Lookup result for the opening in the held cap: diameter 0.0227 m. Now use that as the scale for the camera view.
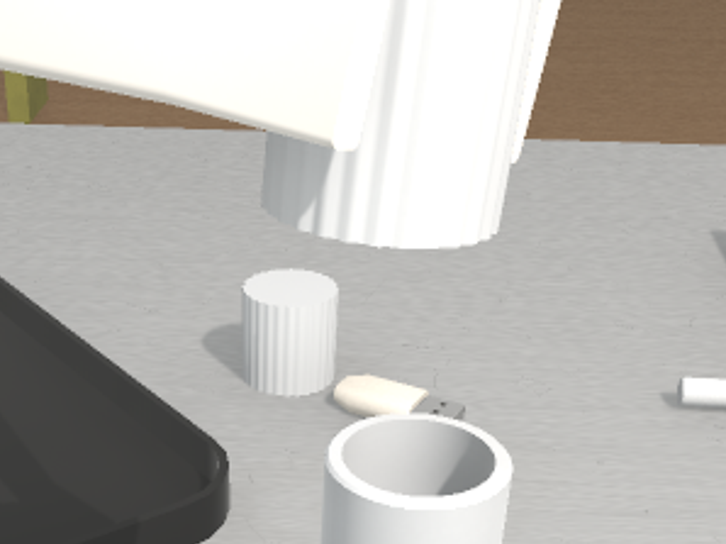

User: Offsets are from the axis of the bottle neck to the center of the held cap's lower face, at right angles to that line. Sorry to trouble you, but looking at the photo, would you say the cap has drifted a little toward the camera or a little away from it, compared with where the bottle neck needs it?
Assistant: away
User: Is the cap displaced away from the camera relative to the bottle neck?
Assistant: Yes
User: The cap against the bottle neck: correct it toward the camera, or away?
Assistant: toward the camera
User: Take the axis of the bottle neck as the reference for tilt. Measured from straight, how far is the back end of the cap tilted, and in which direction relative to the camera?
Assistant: 4.7°, away from the camera
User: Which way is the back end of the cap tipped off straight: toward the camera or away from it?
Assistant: The back end is tipped away from the camera.
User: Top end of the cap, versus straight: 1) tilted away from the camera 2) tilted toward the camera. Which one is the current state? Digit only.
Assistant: 1
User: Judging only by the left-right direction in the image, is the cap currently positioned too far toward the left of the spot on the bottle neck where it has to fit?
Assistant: Yes
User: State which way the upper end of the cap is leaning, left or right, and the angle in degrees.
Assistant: Right, 3.6 degrees
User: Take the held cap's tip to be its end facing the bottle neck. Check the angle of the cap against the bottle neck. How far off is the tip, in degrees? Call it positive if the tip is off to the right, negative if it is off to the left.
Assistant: -3.6°
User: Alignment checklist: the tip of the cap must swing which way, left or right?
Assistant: right
